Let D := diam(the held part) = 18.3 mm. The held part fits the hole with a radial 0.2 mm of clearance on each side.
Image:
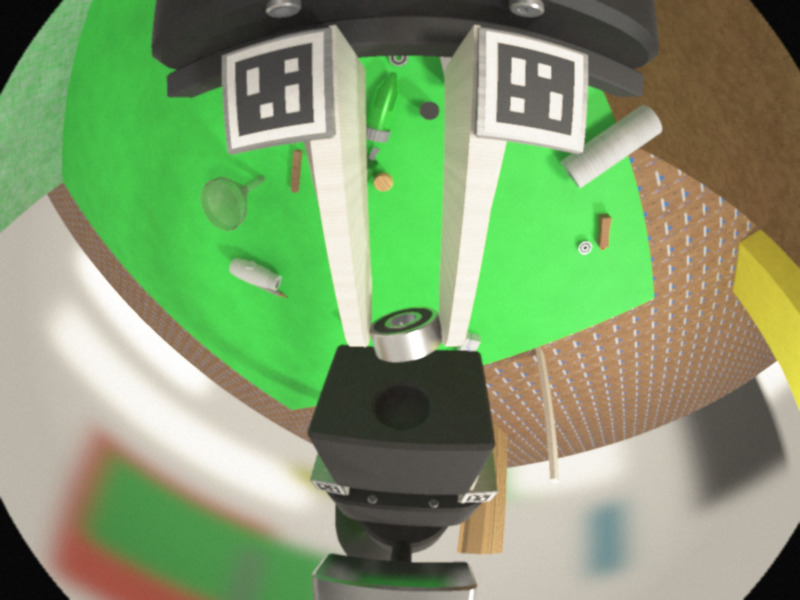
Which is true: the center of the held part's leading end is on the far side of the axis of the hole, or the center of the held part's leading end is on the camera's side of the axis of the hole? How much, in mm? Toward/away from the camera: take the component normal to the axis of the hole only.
0.1 mm to the camera's side

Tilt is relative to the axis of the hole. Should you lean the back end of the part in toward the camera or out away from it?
toward

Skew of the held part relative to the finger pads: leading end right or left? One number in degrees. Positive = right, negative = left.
13
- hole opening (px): (402,404)
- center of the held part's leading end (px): (409,343)
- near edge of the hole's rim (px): (402,428)
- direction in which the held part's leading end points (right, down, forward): [0.23, 0.93, 0.27]
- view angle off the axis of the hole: 35°
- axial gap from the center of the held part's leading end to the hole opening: 28.0 mm
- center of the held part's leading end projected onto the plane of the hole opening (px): (408,404)
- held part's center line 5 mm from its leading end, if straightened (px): (409,329)
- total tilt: 21°
